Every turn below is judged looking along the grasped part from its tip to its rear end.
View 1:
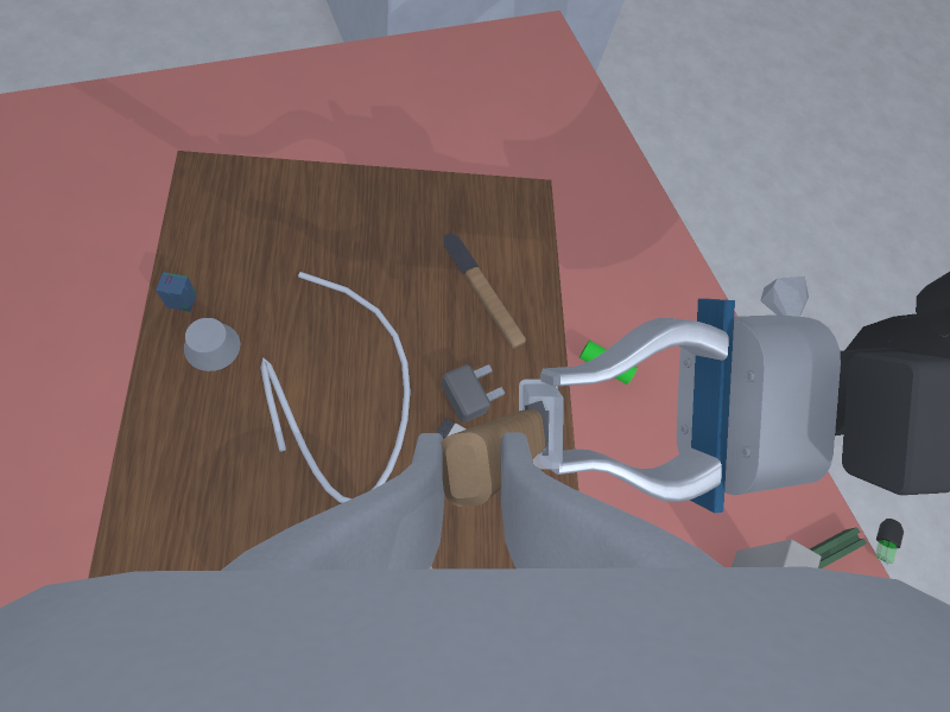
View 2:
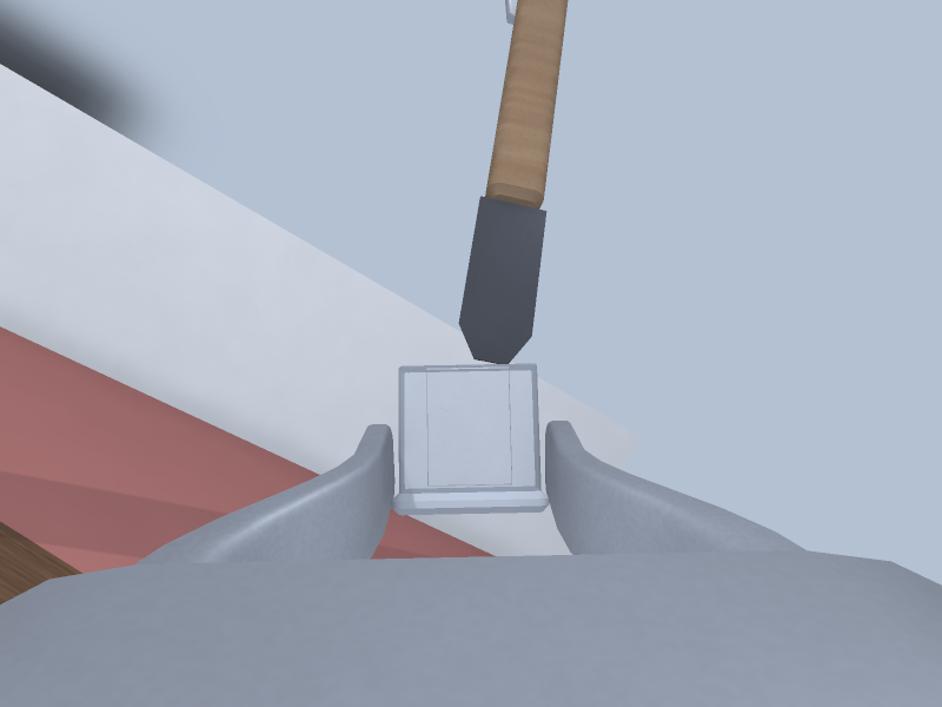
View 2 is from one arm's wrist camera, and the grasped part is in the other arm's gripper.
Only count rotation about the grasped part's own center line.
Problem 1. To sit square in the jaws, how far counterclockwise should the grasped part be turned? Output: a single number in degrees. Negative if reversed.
+7.3
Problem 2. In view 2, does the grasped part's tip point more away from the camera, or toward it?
toward
